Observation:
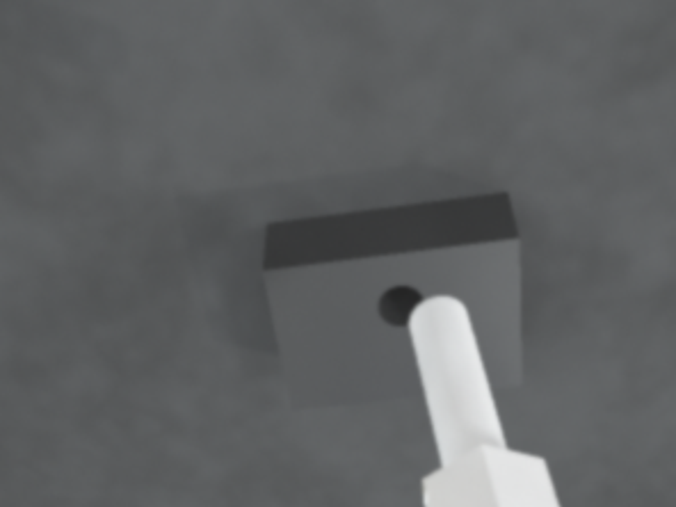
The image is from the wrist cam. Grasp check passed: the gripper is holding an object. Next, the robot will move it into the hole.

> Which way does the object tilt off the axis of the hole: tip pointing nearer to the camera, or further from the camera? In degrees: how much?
5 deg nearer

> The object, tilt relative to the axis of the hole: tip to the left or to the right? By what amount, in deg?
5 deg left

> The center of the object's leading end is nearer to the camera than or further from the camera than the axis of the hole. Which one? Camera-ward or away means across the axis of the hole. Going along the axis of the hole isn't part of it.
nearer

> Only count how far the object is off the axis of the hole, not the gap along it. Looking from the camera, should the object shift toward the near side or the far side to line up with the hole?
Far side
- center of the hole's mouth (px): (401, 306)
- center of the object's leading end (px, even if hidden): (437, 319)
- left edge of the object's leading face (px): (412, 323)
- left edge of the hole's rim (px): (377, 309)
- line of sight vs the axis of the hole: 32 deg
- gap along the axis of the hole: 50.0 mm
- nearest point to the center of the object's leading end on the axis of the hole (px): (411, 434)
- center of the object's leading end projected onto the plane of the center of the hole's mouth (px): (422, 197)
